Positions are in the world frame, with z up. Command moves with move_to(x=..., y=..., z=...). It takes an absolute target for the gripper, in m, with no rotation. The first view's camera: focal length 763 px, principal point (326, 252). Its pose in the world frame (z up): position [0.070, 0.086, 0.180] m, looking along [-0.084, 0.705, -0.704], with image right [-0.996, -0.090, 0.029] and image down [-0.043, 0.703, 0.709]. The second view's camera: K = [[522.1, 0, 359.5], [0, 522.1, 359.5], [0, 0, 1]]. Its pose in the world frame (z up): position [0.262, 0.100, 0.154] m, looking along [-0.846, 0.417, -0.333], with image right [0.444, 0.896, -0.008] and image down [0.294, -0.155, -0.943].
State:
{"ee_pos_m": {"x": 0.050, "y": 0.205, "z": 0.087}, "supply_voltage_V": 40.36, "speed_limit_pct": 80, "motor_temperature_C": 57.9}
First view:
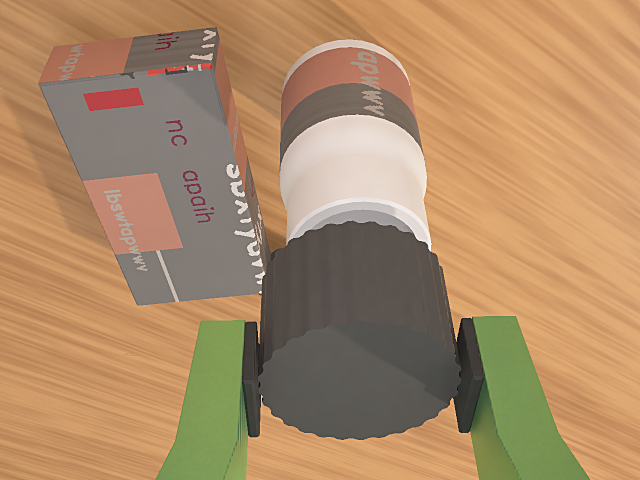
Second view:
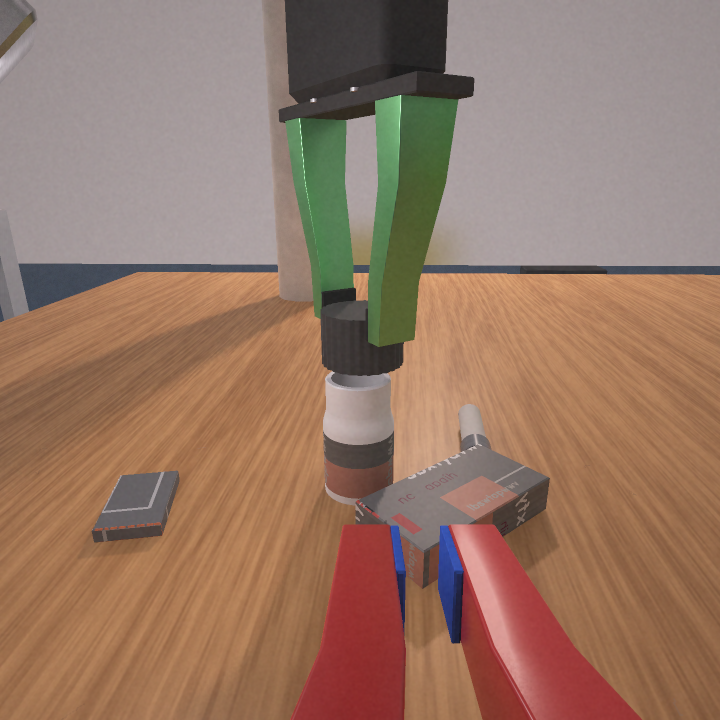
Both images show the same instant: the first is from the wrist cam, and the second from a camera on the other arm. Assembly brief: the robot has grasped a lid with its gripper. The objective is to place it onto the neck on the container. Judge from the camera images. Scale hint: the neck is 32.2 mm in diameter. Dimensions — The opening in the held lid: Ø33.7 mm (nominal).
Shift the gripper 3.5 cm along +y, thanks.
move_to(x=0.050, y=0.240, z=0.087)

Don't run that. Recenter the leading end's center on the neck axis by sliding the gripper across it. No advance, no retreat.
move_to(x=0.048, y=0.203, z=0.087)
